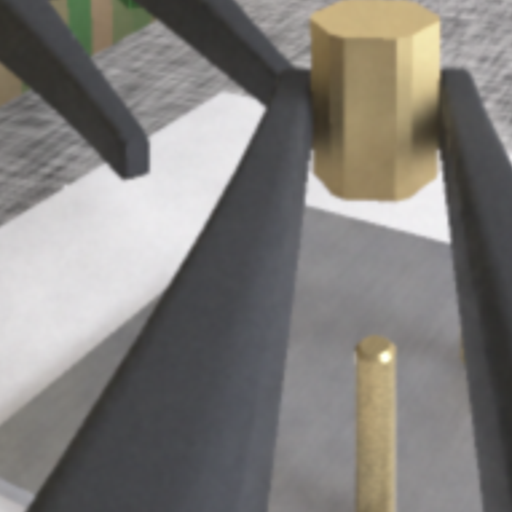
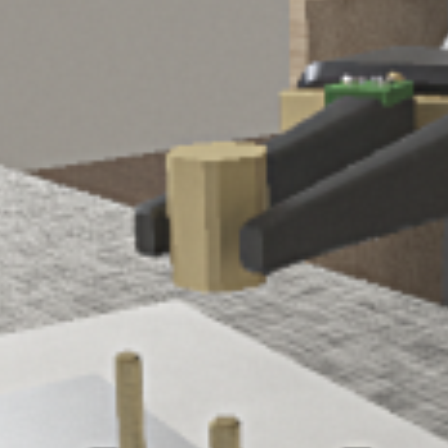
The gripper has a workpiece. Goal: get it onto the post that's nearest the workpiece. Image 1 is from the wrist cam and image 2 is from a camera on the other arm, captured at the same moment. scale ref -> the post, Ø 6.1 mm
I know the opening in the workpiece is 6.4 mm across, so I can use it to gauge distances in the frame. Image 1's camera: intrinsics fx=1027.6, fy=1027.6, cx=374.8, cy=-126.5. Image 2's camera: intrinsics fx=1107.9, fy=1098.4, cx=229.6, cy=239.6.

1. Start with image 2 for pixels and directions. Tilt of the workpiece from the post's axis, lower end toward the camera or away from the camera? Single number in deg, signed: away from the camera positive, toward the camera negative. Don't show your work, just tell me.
0
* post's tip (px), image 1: [375, 345]
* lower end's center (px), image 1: [375, 173]
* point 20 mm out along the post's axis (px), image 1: [375, 219]
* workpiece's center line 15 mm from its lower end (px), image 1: [375, 73]
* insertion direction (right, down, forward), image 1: [0.00, 0.98, 0.19]
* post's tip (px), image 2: [225, 419]
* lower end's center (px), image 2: [220, 279]
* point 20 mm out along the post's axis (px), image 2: [222, 316]
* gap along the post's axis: 27 mm
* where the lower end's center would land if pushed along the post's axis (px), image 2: [225, 419]
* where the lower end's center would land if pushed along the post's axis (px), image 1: [375, 345]
